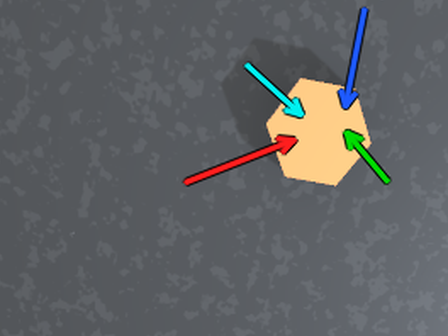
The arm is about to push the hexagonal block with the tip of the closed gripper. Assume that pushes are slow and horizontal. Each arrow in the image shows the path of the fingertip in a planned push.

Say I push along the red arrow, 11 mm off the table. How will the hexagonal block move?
It slides along with almost no turn.
